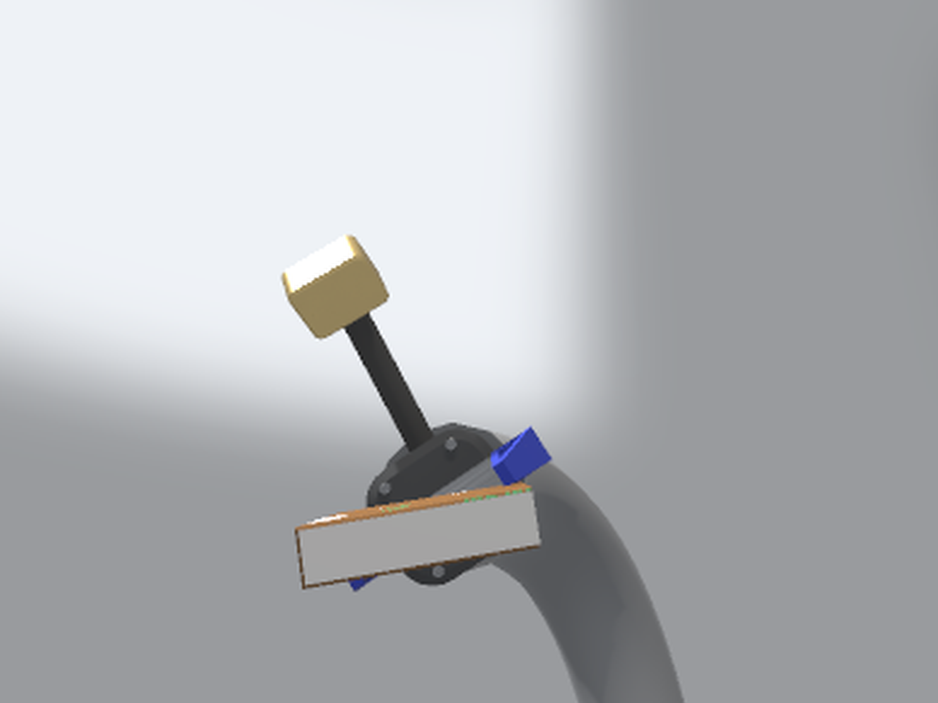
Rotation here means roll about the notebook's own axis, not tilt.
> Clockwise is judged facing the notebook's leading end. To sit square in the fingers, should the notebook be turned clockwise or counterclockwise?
counterclockwise
